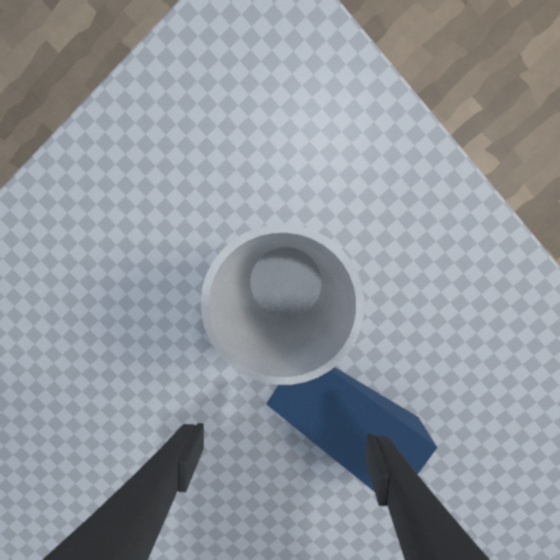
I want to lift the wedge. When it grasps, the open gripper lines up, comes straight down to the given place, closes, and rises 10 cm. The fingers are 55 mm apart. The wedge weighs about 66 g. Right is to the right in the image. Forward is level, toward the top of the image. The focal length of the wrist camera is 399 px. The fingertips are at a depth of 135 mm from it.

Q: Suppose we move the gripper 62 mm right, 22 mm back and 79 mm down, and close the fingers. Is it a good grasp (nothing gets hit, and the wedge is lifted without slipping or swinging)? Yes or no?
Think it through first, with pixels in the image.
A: Open fingertips: (352, 397) and (455, 403)
Their height above the table: 37 mm
Way in: clear.
Between the pads: nothing. They close 19 mm short of it.
Answer: No

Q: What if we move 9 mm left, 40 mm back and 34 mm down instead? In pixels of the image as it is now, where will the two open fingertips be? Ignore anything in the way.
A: (204, 478) and (328, 486)

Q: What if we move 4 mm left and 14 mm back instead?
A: (195, 474) and (354, 485)
